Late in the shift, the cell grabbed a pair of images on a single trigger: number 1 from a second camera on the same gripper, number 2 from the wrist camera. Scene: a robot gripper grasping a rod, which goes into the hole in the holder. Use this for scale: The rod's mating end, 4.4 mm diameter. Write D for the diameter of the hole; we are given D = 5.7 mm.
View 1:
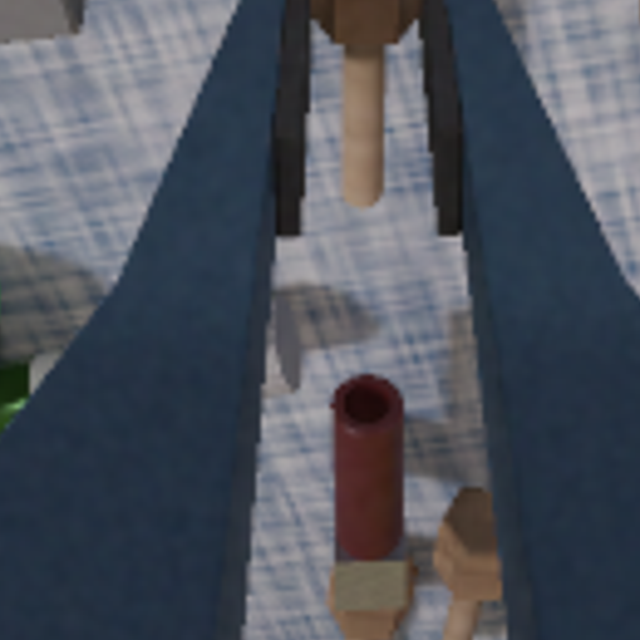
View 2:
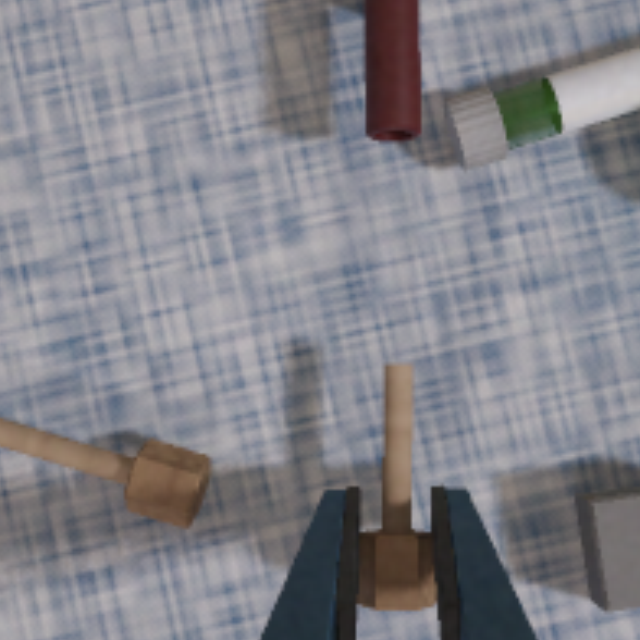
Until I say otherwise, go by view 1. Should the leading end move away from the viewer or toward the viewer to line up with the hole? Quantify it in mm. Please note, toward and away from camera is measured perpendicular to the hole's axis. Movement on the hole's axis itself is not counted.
Toward, 1 mm

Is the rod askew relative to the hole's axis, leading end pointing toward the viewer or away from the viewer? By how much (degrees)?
Toward, 1°

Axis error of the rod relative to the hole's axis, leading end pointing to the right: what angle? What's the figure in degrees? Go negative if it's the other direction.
-1

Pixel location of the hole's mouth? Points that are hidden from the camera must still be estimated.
(367, 402)

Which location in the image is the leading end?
(362, 192)

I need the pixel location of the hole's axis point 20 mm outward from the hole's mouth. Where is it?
(365, 289)

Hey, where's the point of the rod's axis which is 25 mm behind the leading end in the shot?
(364, 12)

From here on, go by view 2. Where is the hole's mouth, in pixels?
(393, 135)

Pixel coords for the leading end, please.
(398, 364)

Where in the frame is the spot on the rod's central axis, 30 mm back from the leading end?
(396, 566)

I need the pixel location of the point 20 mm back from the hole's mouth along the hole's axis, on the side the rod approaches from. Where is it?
(395, 266)

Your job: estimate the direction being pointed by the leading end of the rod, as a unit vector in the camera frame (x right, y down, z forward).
[0.01, -1.00, 0.06]

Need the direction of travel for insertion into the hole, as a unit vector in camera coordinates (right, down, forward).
[-0.01, -1.00, 0.08]

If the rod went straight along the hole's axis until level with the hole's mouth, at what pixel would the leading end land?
(394, 136)

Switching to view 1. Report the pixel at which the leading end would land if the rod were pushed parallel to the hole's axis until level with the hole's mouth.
(366, 399)
